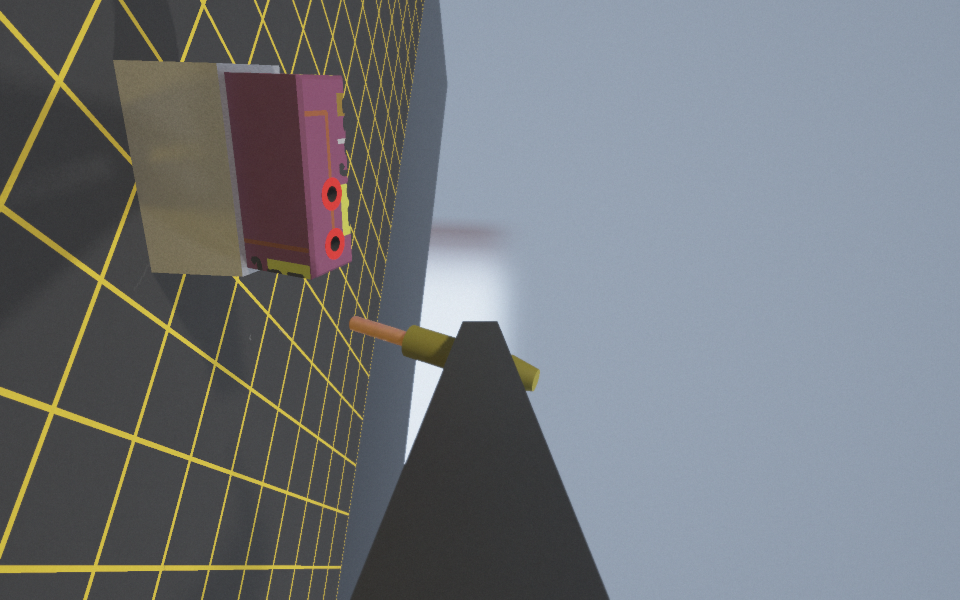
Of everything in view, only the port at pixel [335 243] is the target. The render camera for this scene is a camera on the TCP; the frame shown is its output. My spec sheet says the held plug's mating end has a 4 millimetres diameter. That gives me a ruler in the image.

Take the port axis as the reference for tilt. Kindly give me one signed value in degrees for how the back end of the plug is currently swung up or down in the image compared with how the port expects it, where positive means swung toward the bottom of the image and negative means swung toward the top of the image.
+5.0°
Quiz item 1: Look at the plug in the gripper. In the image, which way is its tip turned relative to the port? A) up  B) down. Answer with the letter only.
A
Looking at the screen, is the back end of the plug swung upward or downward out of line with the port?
downward
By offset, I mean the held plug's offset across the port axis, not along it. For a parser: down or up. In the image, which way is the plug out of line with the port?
down
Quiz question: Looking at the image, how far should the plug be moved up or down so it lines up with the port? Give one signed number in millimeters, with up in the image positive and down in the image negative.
+20.2 mm
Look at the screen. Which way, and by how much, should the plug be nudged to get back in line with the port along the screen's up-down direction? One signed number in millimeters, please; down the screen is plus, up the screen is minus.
-20.2 mm
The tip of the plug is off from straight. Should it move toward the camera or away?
away
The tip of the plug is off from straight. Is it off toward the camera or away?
toward
